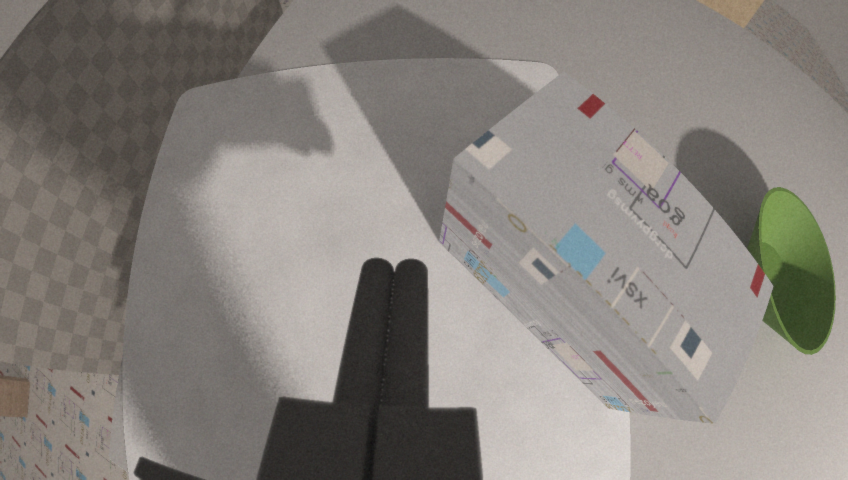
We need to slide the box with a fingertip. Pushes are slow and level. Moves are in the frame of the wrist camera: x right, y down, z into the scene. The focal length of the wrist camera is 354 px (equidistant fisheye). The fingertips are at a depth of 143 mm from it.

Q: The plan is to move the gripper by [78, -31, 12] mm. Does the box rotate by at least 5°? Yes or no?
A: Yes

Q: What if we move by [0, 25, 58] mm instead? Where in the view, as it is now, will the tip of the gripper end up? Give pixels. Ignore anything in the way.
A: [403, 305]

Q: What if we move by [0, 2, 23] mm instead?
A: [398, 271]

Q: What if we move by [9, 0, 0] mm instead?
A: [417, 270]

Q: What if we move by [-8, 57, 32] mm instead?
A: [386, 373]

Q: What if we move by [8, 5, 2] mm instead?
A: [414, 281]

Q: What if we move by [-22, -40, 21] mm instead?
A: [353, 180]
